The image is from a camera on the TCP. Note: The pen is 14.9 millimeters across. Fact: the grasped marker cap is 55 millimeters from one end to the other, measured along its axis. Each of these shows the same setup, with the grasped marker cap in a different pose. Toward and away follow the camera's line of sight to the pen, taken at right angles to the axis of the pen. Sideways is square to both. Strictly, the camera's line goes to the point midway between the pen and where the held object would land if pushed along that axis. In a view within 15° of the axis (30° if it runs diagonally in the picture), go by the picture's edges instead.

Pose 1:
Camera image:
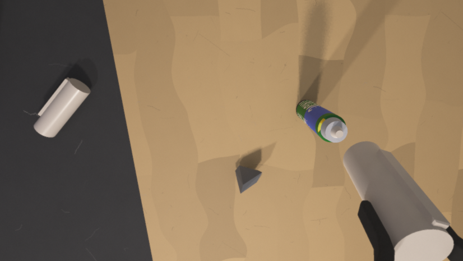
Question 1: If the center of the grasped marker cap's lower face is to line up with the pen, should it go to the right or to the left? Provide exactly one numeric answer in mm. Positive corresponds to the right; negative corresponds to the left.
-1
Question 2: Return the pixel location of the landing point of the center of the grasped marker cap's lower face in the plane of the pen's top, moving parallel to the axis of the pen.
(341, 141)
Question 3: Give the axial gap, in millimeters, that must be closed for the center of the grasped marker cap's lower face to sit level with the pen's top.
31 mm

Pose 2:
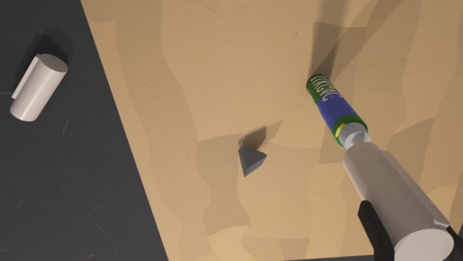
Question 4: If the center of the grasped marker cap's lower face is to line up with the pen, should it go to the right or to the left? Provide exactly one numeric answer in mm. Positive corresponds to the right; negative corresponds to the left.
3
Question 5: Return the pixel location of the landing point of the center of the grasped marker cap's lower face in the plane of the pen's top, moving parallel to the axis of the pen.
(355, 148)
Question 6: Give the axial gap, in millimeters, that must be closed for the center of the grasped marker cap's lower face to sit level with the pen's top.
9 mm

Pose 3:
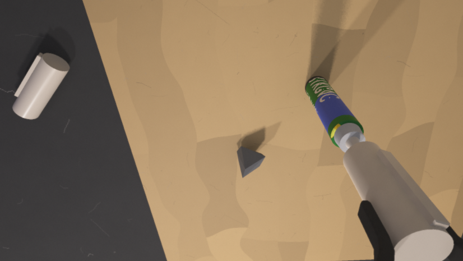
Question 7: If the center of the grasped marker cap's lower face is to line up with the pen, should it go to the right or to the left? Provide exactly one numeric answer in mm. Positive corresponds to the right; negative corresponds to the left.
0
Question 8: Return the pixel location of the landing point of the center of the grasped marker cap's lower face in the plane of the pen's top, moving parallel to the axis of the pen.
(356, 148)
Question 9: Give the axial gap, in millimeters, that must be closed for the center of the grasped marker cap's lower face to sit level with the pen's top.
9 mm

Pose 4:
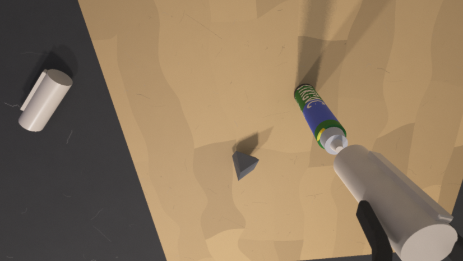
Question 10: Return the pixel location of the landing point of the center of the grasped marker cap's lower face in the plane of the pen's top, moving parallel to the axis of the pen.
(337, 139)
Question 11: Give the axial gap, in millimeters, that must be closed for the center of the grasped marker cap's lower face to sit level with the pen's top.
23 mm

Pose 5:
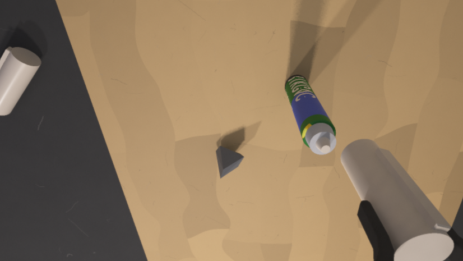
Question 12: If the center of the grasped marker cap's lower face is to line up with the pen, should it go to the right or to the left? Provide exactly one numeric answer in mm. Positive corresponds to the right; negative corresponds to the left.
-13
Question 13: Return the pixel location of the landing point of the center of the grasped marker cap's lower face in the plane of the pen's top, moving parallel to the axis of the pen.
(357, 151)
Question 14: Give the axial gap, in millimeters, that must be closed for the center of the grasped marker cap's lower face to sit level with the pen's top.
4 mm

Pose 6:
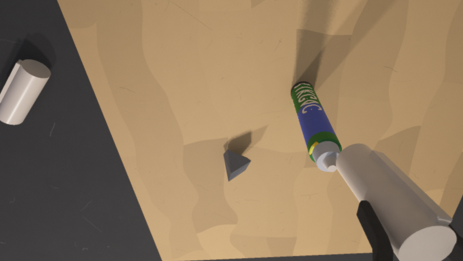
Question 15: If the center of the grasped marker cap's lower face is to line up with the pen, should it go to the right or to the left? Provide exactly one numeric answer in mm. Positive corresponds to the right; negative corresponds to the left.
-11
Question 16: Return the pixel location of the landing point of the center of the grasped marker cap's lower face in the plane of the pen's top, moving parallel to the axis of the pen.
(352, 155)
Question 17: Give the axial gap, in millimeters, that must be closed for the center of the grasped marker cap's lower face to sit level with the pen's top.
4 mm
